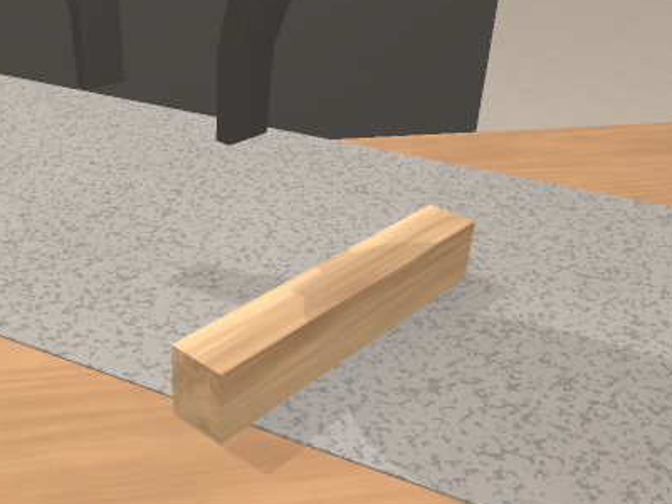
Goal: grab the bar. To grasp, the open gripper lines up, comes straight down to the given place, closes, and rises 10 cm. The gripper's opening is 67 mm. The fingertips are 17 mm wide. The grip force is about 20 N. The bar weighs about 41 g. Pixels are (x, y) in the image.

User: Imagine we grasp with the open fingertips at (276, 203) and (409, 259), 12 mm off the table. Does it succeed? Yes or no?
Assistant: No
